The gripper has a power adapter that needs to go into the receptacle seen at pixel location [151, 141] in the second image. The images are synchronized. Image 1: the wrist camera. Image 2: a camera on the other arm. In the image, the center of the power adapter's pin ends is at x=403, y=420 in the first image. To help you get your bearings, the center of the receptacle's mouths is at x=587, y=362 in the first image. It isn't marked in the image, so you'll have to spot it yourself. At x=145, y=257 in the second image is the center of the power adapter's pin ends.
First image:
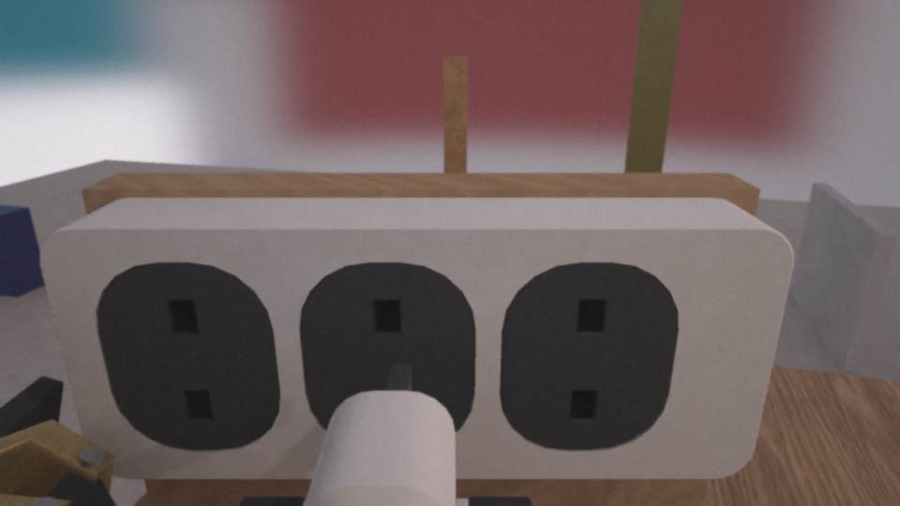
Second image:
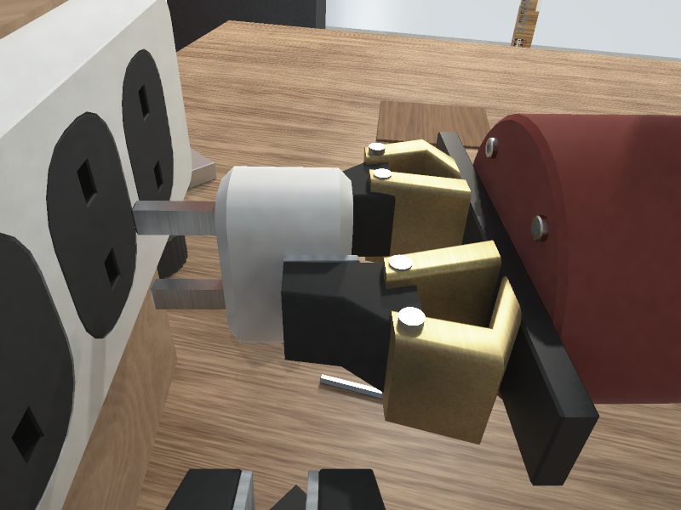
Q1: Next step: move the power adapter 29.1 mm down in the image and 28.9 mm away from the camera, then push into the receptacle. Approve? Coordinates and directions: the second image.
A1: No. That move goes the wrong way. Move the power adapter 29.1 mm up in the image and 28.9 mm away from the camera. Then guide it straight in.
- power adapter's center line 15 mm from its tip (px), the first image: x=397, y=468
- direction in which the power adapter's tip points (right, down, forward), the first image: [0.00, -0.35, 0.94]
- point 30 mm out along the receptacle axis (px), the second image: x=260, y=143
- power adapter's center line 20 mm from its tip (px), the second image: x=232, y=258
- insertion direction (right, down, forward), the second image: [-1.00, -0.01, -0.04]
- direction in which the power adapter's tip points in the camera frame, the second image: [-1.00, -0.01, -0.04]
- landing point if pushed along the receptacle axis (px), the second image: x=116, y=257
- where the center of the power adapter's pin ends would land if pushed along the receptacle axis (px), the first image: x=405, y=403
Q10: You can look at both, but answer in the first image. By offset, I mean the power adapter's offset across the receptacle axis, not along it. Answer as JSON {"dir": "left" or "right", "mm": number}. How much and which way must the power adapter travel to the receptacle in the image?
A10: {"dir": "right", "mm": 40.7}
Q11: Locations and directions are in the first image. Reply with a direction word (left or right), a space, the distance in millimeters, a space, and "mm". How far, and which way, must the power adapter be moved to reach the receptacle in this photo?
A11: right 40.7 mm
